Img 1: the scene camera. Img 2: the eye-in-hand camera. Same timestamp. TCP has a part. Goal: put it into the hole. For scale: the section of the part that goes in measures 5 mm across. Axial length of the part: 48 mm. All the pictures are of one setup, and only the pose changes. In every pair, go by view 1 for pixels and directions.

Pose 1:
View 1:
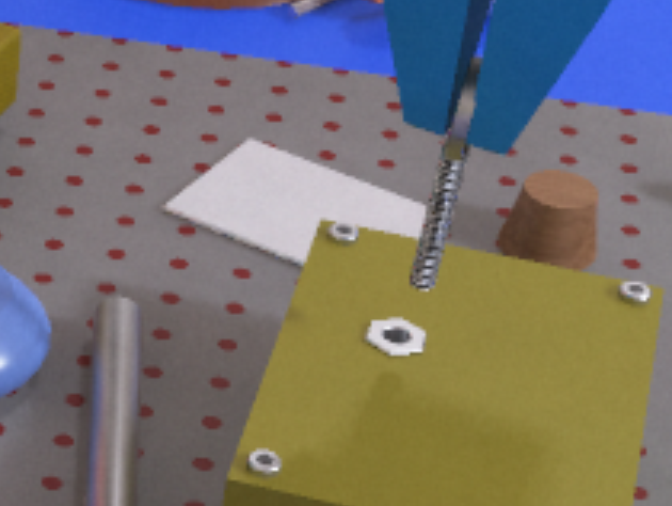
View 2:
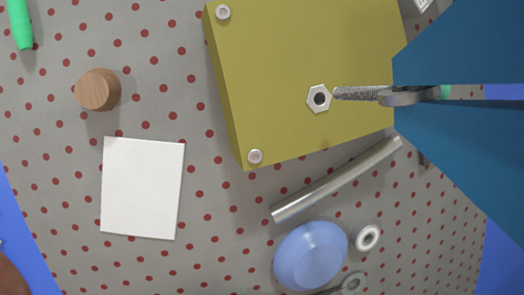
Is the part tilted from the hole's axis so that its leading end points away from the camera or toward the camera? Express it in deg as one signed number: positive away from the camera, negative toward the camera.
4
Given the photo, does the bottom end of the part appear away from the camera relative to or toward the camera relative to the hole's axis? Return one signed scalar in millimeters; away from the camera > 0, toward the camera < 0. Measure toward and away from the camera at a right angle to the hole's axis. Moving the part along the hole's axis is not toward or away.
-1.7
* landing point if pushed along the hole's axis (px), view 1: (408, 342)

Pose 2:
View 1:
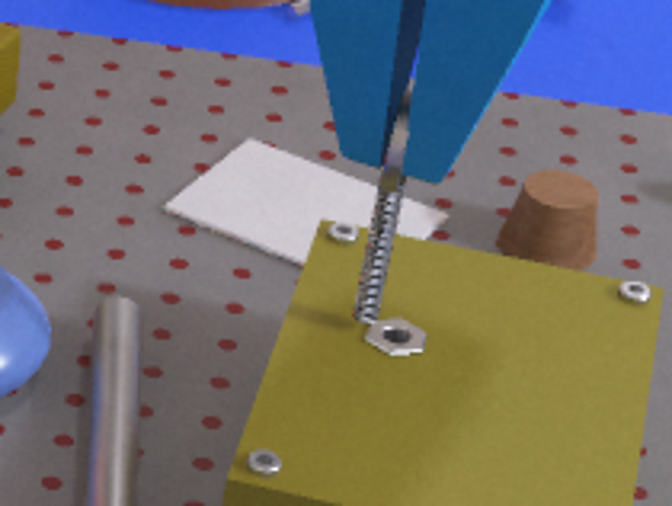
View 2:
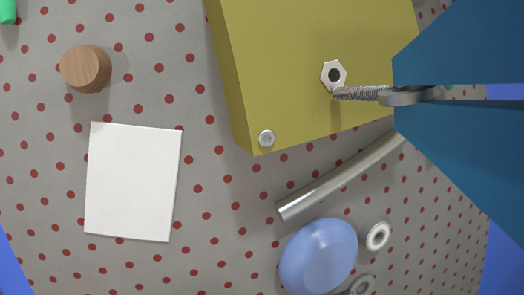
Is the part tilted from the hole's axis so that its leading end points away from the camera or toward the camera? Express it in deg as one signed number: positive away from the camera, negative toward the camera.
0
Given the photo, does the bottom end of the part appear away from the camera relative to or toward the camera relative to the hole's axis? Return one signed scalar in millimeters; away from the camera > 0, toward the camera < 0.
1.5
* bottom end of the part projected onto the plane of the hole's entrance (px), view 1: (363, 324)

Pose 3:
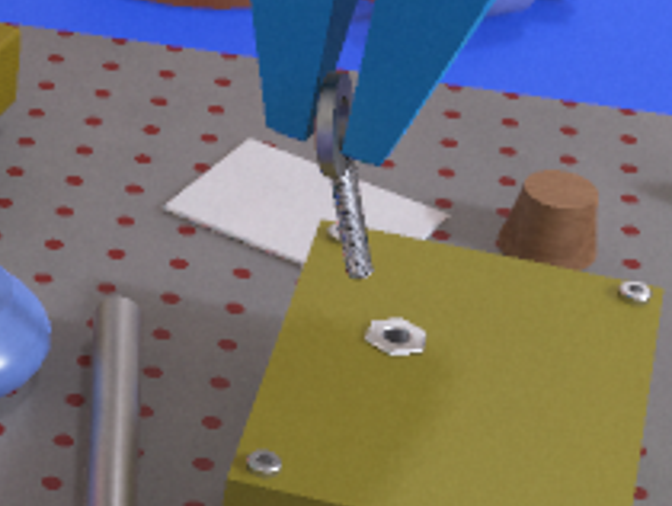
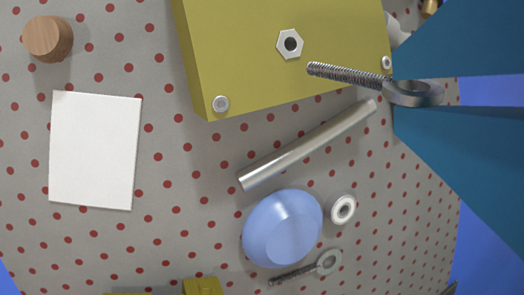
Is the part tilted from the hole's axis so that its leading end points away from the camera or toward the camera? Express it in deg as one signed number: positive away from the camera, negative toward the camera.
17
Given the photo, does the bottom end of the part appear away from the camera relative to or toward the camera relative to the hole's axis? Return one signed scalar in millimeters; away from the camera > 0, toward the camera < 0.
1.1
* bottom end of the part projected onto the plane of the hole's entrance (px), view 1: (349, 323)
